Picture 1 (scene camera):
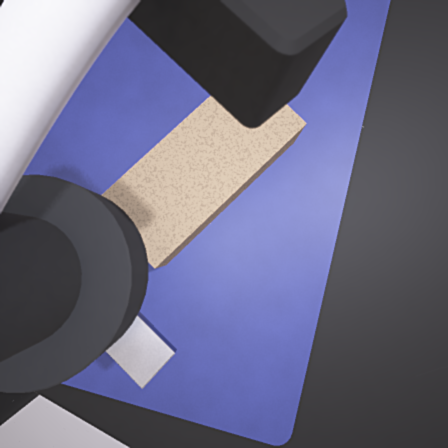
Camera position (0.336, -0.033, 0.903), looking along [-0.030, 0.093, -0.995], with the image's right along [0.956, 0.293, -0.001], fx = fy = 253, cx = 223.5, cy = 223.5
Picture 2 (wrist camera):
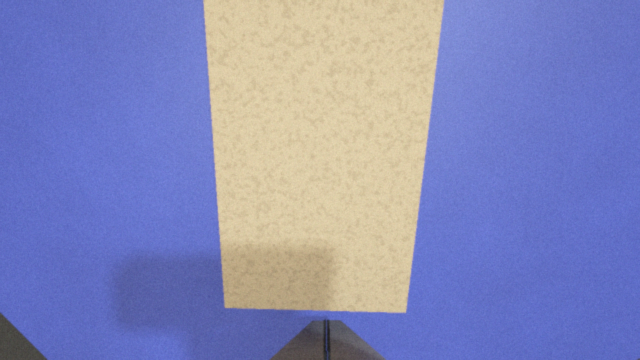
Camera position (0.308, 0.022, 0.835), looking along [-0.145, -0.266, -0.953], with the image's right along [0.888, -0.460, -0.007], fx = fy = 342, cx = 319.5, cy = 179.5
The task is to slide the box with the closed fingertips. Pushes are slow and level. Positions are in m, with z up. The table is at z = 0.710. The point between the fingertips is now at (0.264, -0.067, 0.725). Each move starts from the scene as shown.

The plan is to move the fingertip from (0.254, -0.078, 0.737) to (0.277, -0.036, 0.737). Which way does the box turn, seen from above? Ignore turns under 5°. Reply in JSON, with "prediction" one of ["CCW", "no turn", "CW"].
{"prediction": "no turn"}

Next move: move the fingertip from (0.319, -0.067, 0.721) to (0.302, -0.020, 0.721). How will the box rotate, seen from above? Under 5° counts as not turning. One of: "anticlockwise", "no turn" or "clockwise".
clockwise

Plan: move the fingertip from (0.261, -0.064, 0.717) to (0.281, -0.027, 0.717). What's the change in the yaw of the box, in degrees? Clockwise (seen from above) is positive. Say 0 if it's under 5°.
0

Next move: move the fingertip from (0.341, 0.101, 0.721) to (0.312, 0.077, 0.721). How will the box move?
It slides, and turns counterclockwise by about 10° (seen from above).

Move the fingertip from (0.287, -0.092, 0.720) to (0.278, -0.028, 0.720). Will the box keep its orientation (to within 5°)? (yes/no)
no

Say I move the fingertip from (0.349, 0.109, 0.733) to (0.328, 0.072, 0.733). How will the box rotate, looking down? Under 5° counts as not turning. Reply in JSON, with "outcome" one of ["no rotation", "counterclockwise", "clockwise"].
{"outcome": "no rotation"}

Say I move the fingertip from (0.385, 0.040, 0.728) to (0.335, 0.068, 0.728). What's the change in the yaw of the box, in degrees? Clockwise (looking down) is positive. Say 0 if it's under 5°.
-24

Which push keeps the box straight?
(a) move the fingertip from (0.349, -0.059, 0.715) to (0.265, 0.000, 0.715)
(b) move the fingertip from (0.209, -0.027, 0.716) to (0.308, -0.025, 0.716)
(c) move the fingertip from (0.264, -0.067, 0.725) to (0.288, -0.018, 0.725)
(c)

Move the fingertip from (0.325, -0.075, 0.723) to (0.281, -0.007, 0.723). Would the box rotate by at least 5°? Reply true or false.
true

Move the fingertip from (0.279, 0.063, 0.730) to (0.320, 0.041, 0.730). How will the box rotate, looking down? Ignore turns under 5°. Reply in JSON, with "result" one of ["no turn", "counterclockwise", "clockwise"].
{"result": "clockwise"}

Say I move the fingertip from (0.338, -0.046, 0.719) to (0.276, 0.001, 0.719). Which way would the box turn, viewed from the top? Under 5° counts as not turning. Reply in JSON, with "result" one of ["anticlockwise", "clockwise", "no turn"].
{"result": "clockwise"}

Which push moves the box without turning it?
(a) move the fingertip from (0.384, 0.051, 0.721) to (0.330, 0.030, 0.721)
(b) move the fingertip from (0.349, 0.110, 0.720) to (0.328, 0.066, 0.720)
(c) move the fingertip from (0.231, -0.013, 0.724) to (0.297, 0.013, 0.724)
(b)
